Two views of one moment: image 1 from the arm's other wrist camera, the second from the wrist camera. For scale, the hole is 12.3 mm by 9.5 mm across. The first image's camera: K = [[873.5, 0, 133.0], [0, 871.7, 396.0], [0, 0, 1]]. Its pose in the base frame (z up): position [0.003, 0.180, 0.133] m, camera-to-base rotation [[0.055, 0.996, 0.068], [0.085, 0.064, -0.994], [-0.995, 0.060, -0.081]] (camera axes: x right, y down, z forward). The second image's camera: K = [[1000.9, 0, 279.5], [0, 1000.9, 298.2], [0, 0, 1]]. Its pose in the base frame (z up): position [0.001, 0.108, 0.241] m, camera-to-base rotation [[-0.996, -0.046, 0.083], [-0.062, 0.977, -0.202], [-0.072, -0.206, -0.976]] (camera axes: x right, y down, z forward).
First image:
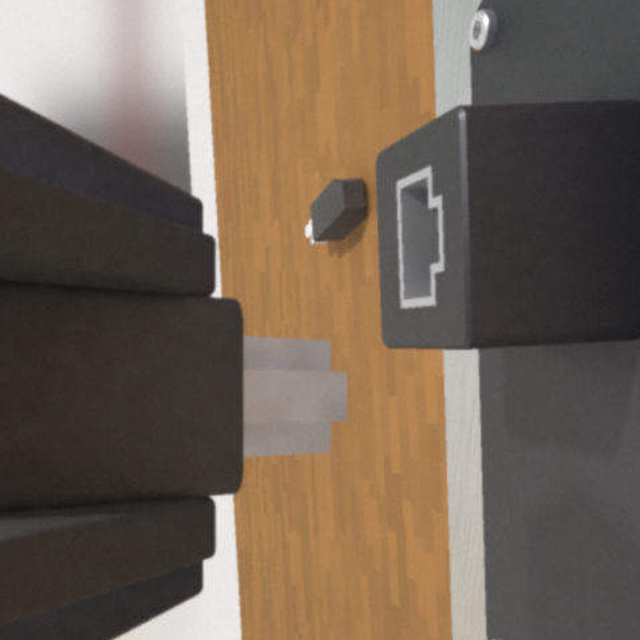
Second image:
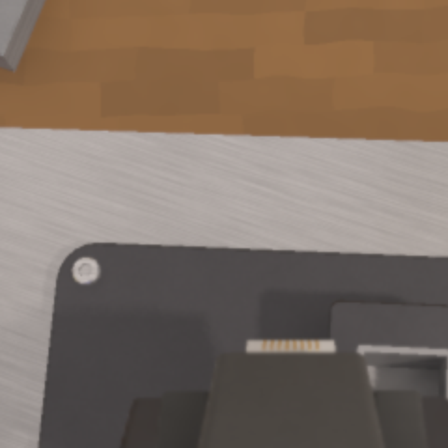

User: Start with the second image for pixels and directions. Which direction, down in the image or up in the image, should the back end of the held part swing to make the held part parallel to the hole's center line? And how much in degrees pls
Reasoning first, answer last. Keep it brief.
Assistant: Leading end at (290, 362)
20 mm back along its center line: (291, 423)
If it were straight, that would be at (280, 338)
The difference has a component of 82.7 px down in the image
At about 8.56 px/mm, that's 82.7 / 8.56 = 9.7 mm
Its back end leans asin(9.7 / 20) = 29° that way, so its leading end points up in the image
Final answer: Up, 29 degrees
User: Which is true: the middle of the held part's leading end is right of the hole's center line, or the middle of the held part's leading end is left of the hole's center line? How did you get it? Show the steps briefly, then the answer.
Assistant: Leading end at (290, 362), hole at (404, 378)
Gap along the axis ≈ 12.4 mm
Pushed straight in, it lands at (295, 374)
Its miss has a component of 108.9 px left
Scale that way ≈ 6.82 px/mm
Offset = 108.9 / 6.82 = 16.0 mm
Final answer: Left
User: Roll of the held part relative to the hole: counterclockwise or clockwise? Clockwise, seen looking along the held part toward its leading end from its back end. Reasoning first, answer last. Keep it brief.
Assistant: Across its leading end, its midline runs from (248, 362) to (333, 362)
Matched to the hole, that would run from (248, 361) to (333, 364)
So it's rolled about 3° counterclockwise
Final answer: Counterclockwise
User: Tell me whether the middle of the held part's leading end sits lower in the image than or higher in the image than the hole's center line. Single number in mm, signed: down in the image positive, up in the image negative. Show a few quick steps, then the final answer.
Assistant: Leading end at (290, 362), hole at (404, 378)
Gap along the axis ≈ 12.4 mm
Pushed straight in, it lands at (295, 374)
Its miss has a component of 4.4 px up in the image
Scale that way ≈ 6.77 px/mm
Offset = 4.4 / 6.77 = 0.6 mm
Final answer: -0.6
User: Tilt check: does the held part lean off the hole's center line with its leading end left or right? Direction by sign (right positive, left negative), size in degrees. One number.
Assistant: -3
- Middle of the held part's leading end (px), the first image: (309, 396)
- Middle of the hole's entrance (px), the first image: (415, 240)
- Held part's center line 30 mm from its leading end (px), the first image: (62, 396)
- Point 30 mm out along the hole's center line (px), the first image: (136, 253)
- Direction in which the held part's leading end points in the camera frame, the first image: [0.83, 0.00, 0.55]
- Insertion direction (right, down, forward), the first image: [0.99, -0.06, 0.08]
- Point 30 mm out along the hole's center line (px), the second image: (417, 345)
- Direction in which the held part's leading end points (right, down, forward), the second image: [0.01, -0.29, 0.96]
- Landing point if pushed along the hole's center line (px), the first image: (421, 389)
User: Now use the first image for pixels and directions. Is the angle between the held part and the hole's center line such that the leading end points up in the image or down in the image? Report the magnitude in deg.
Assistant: Down, 5 degrees
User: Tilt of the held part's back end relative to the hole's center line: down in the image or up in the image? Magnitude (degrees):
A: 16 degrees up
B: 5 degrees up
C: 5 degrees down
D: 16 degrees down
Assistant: B
